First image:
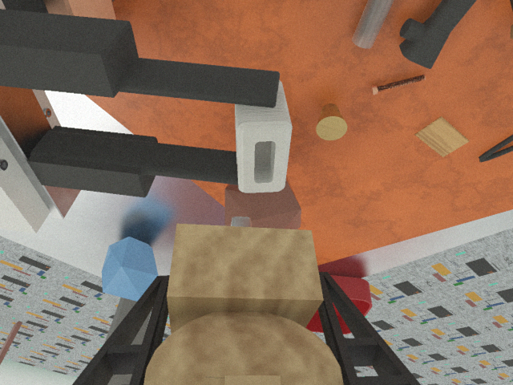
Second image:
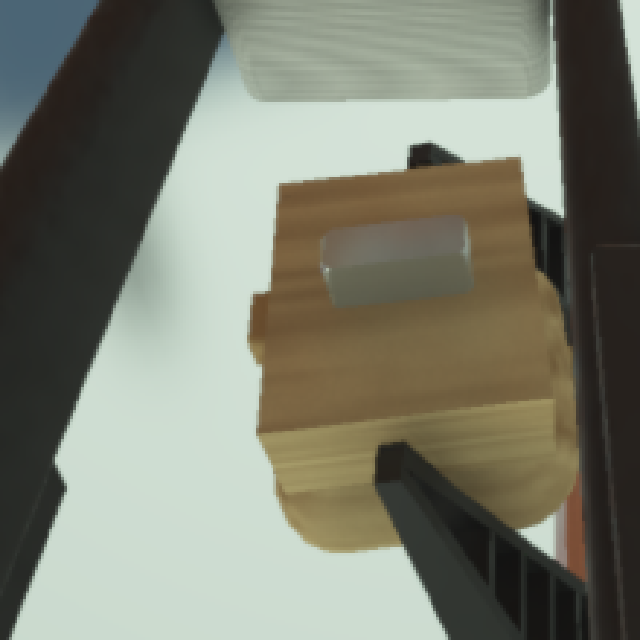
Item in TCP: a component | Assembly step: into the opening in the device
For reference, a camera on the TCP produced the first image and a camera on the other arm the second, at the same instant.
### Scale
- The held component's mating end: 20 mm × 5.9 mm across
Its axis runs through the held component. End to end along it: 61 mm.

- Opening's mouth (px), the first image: x=264, y=163
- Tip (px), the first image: x=238, y=234
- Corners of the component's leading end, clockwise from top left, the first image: x=232, y=216, x=250, y=217, x=243, y=250, x=227, y=249
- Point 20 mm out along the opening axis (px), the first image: x=269, y=205
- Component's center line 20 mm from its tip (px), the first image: x=238, y=292
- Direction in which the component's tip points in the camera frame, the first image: [-0.04, -0.75, 0.66]
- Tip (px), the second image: x=394, y=240
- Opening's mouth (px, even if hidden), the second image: x=406, y=43
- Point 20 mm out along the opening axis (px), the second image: x=422, y=134
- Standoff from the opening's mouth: 28 mm
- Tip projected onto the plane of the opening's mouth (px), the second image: x=364, y=119
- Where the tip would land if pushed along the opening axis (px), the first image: x=235, y=171
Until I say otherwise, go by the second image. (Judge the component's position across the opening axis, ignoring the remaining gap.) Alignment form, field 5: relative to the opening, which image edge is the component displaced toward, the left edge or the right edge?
Left edge
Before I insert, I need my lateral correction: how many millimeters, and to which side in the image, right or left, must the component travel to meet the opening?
7 mm, right
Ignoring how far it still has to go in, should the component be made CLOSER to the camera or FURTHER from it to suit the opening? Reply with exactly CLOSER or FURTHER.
FURTHER
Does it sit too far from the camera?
No.
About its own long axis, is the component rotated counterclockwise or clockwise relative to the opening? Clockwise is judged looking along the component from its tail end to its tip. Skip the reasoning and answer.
Clockwise
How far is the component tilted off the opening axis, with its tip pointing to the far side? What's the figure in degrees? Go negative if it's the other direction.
2
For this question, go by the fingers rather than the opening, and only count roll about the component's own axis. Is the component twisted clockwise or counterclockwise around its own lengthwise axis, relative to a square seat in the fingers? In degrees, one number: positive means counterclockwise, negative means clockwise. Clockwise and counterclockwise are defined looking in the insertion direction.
-7
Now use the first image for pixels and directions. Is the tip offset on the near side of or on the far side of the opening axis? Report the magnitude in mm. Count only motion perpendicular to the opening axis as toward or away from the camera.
Far side, 3 mm
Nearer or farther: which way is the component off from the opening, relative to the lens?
Farther
